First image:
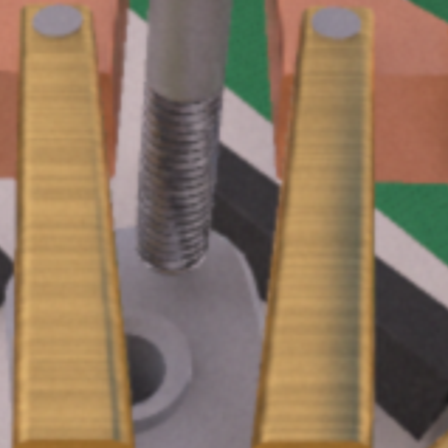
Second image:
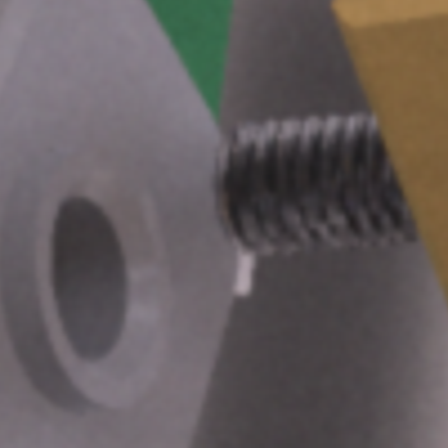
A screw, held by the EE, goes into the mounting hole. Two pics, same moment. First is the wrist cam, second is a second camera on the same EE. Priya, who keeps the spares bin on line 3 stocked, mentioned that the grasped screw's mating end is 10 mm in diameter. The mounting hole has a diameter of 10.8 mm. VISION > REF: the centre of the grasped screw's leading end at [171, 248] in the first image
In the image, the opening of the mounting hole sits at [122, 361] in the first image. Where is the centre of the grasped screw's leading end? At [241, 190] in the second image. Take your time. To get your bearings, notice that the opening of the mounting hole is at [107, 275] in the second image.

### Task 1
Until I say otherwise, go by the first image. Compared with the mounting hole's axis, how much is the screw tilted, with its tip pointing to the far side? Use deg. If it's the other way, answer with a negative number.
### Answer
1

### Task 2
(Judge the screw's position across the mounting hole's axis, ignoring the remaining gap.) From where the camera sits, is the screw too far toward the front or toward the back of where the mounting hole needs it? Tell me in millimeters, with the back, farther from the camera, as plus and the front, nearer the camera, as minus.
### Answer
+16.3 mm
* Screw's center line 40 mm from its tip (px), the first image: [189, 14]
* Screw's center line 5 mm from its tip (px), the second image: [307, 184]
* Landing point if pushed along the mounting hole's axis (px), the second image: [215, 194]
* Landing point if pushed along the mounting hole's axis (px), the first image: [171, 258]
